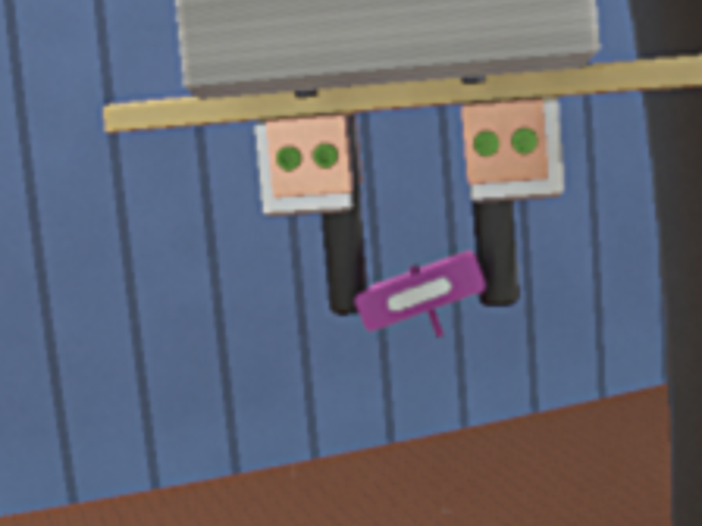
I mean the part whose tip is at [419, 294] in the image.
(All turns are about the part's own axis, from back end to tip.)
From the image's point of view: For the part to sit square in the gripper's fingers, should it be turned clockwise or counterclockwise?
Clockwise
